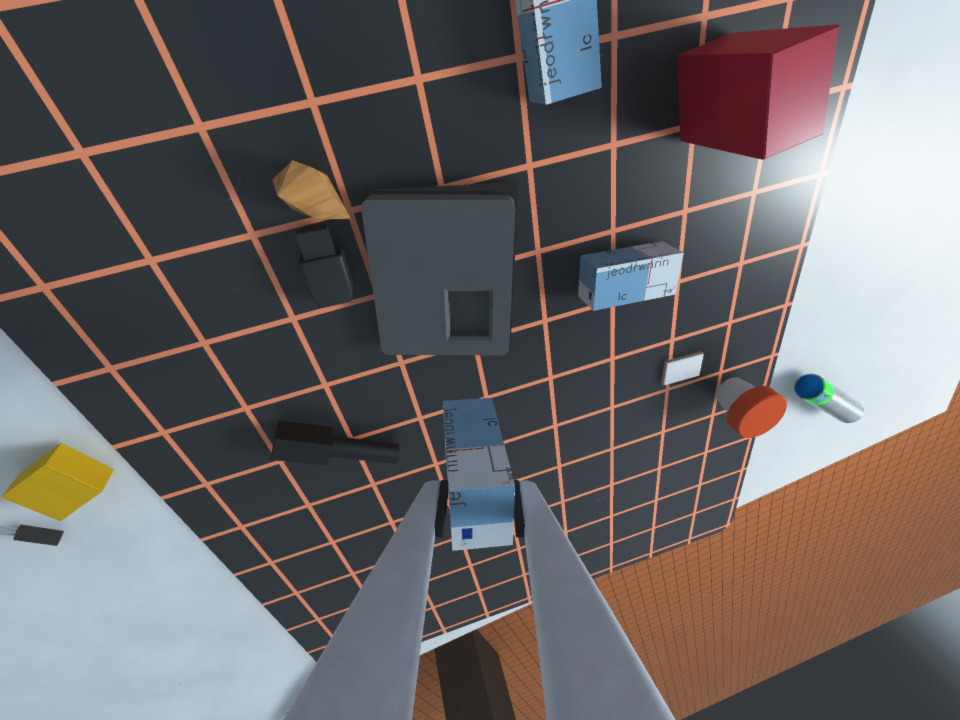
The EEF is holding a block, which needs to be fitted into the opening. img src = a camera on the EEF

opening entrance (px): [468, 315]
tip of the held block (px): [468, 425]
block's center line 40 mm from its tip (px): [479, 496]
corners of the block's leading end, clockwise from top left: [442, 400], [491, 397], [491, 447], [445, 451]
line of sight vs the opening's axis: 28 degrees
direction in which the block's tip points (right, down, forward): [-0.11, -0.44, 0.89]
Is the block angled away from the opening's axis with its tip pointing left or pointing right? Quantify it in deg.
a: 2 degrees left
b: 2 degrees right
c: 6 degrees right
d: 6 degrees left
d
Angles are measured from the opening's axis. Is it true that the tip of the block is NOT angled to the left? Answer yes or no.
no
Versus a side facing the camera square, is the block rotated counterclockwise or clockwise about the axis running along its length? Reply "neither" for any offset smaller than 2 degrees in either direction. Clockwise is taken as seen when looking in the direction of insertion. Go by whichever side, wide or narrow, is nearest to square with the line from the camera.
clockwise
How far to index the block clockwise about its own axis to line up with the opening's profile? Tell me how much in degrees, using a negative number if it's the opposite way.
0
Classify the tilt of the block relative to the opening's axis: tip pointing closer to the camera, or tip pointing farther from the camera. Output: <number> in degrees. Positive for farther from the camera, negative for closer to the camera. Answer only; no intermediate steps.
8
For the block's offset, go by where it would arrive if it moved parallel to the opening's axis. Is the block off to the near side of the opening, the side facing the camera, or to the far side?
far
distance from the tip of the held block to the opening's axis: 17.0 mm
